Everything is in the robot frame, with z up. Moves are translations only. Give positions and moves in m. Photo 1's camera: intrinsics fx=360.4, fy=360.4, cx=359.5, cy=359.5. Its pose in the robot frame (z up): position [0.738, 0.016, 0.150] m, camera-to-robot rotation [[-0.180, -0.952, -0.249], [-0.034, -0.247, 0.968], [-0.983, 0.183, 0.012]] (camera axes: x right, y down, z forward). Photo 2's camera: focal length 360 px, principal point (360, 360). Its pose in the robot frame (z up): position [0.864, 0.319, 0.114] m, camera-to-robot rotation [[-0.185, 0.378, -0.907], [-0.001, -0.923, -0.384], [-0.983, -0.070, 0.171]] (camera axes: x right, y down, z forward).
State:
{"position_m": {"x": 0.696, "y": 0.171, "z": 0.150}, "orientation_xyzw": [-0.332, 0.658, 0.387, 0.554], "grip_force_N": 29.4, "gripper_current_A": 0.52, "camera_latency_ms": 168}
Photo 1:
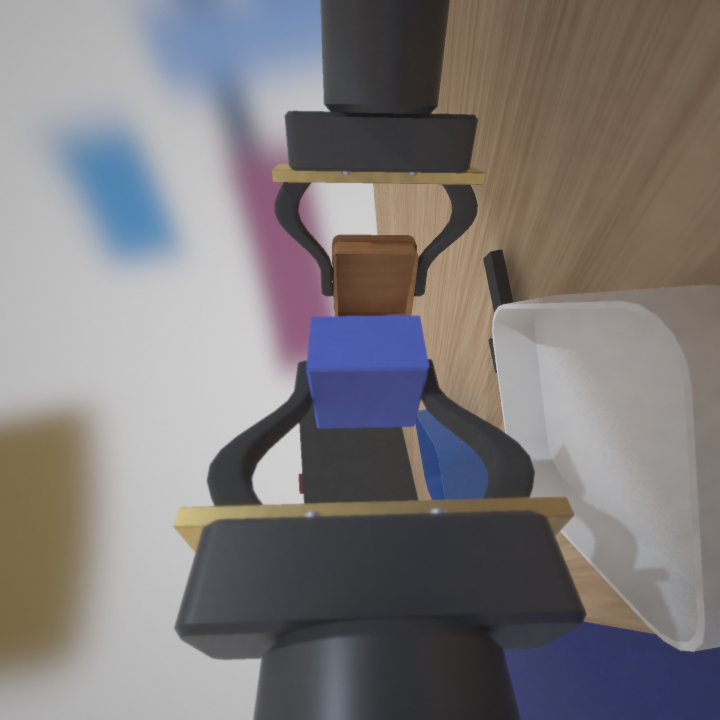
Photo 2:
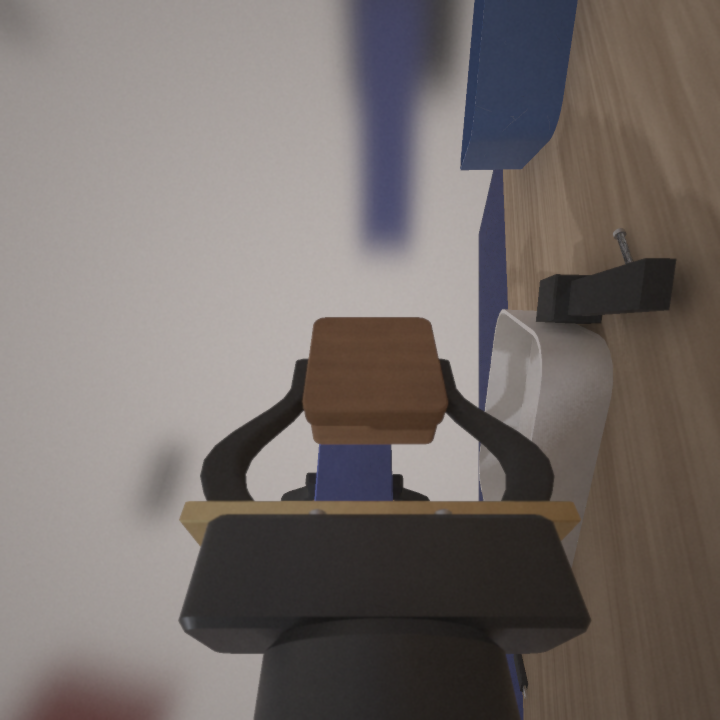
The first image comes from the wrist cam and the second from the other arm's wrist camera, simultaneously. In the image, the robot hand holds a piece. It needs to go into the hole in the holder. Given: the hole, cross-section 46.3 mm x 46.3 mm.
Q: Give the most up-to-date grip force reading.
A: 29.4 N
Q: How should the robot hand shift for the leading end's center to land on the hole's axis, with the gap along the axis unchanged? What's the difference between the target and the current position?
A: {"x": -0.006, "y": 0.002, "z": -0.008}
